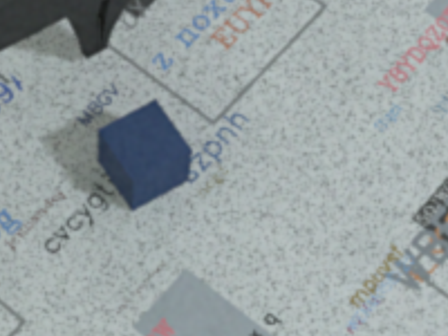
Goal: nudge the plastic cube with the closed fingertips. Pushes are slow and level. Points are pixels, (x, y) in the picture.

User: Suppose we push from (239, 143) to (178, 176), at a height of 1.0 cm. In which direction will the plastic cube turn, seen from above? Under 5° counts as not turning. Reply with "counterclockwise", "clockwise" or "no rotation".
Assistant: clockwise
